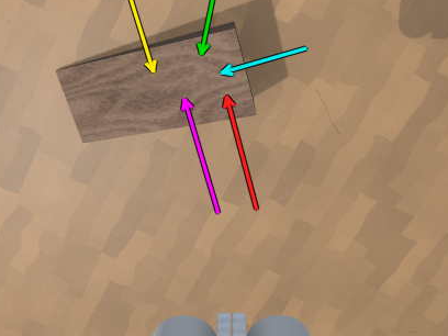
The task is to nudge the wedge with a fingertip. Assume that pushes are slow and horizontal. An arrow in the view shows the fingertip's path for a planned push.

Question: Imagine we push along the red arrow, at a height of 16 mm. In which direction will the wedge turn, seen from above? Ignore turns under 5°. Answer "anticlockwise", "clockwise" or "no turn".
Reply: anticlockwise
